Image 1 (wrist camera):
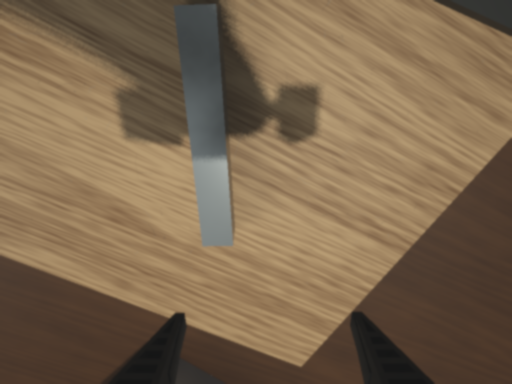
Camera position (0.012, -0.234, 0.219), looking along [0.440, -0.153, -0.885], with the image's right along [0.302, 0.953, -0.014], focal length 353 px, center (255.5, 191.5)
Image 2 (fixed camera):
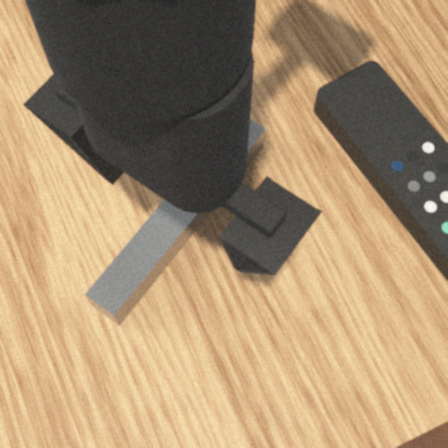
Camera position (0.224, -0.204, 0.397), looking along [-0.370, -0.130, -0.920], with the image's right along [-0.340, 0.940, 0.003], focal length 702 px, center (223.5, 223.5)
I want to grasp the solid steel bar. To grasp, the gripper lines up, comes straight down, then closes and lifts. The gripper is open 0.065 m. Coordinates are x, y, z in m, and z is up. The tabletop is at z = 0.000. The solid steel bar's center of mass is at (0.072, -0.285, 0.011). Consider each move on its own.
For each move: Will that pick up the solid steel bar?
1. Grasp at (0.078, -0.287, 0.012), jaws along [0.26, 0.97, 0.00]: Yes
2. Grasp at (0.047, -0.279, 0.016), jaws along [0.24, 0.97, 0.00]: Yes
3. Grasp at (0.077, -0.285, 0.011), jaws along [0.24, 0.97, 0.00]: Yes
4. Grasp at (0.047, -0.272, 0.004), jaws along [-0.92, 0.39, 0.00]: No
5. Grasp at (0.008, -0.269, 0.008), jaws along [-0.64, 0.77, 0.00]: No
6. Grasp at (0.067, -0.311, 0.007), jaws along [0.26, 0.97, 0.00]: No
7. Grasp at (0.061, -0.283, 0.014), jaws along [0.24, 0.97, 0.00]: Yes
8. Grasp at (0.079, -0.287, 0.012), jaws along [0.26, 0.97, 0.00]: Yes
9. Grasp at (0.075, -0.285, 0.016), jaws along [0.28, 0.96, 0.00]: Yes
